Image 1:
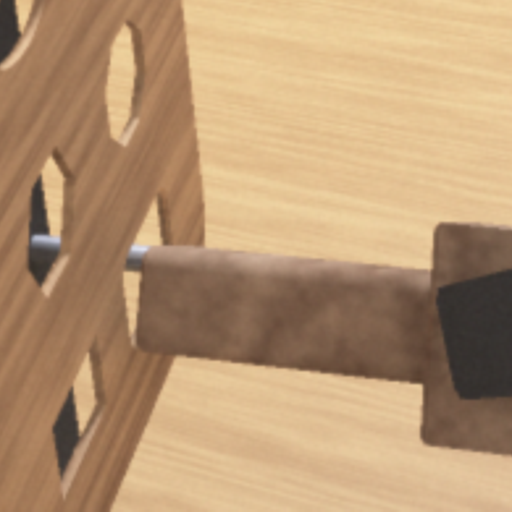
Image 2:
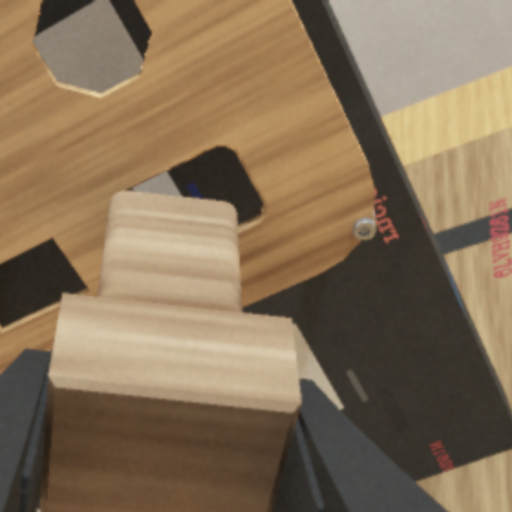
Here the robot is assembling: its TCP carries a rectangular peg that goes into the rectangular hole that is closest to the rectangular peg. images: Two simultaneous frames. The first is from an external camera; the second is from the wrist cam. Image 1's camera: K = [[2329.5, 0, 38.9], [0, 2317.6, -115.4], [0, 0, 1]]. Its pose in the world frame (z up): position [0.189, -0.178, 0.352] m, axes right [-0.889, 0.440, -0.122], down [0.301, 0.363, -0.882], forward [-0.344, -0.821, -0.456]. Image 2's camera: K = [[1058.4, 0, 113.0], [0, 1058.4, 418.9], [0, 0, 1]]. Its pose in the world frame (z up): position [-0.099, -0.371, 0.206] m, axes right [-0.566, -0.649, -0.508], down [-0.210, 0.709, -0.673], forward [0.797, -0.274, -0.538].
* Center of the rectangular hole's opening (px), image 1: (149, 266)
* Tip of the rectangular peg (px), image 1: (157, 296)
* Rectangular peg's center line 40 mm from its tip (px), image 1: (400, 323)
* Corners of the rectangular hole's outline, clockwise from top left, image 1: (164, 183), (173, 264), (134, 353), (123, 269)
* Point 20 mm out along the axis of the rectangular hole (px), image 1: (266, 279)
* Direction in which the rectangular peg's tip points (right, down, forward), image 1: [-0.94, -0.04, 0.34]
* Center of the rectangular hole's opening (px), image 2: (192, 207)
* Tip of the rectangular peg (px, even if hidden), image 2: (169, 233)
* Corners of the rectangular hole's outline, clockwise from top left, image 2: (114, 198), (228, 141), (269, 215), (158, 267)
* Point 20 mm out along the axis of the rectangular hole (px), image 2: (191, 264)
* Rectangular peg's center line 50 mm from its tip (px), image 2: (163, 402)
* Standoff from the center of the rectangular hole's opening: 3 mm
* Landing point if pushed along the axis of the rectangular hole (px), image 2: (169, 225)
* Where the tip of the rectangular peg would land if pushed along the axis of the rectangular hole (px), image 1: (140, 294)
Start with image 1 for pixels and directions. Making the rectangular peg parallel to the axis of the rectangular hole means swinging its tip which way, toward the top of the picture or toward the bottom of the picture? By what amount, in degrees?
0 deg
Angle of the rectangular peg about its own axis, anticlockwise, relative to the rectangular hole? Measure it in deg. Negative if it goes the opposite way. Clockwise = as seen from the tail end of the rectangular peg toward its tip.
-36
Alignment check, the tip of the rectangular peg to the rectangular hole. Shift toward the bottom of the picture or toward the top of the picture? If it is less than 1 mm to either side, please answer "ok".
Up
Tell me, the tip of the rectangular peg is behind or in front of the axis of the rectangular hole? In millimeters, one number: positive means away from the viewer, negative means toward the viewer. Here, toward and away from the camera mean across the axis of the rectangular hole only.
-3
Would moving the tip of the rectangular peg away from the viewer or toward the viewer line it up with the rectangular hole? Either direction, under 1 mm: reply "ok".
Away
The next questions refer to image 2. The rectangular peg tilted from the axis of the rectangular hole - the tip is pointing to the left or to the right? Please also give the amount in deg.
0 deg
